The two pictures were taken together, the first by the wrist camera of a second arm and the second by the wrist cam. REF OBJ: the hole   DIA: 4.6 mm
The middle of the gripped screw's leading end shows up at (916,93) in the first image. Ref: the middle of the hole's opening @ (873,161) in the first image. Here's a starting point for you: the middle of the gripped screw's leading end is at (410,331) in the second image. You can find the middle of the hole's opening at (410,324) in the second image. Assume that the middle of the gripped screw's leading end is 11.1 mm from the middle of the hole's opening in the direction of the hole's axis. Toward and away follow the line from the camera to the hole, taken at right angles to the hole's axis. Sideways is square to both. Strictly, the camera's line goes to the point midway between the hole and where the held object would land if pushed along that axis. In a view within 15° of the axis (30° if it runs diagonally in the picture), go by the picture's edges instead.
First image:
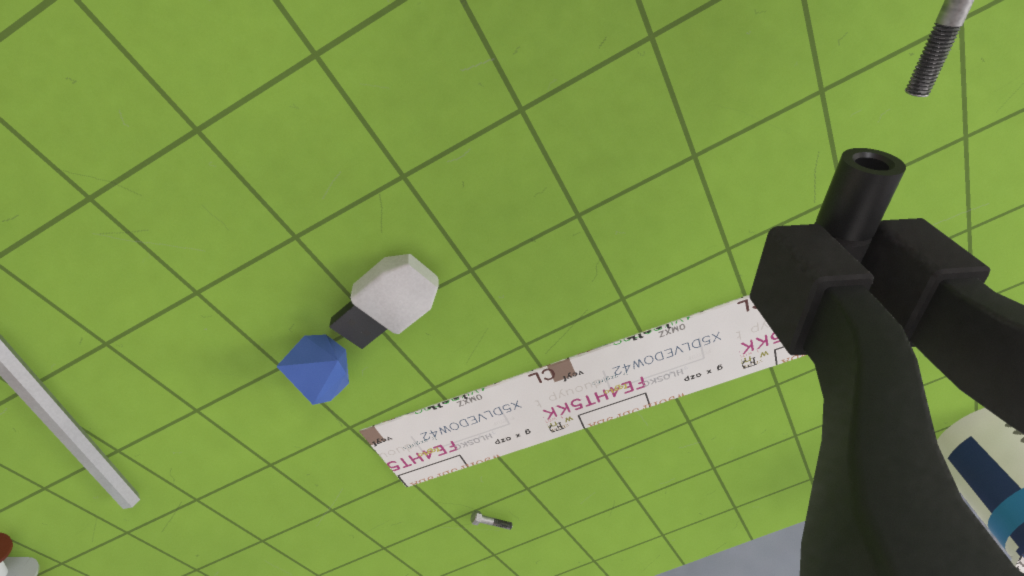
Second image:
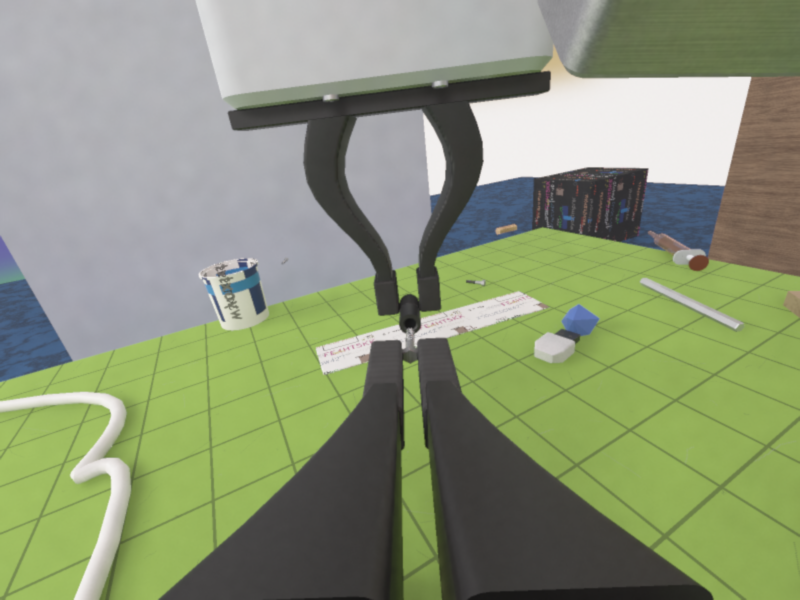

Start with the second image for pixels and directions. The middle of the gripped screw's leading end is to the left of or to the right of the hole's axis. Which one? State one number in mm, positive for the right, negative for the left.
-0.1
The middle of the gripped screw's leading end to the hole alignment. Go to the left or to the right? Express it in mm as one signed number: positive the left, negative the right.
-0.1
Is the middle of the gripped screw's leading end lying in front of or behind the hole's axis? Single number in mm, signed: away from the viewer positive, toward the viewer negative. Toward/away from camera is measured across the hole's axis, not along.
-2.3
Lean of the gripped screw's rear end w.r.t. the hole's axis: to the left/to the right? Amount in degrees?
Left, 1 degree
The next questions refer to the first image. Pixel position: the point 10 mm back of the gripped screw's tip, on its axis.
(953,12)
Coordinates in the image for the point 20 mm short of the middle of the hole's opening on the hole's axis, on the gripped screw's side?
(937,16)
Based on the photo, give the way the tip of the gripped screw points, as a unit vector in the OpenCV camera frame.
[-0.02, 0.78, 0.63]
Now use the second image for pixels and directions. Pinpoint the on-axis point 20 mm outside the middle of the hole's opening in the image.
(411,349)
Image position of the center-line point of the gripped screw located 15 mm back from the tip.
(410,353)
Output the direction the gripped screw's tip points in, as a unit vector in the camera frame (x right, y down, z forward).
[0.03, -0.36, 0.93]
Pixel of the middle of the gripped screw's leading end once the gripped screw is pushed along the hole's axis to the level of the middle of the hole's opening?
(409,319)
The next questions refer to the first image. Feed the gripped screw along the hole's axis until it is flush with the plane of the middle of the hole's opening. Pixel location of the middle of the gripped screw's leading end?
(882,168)
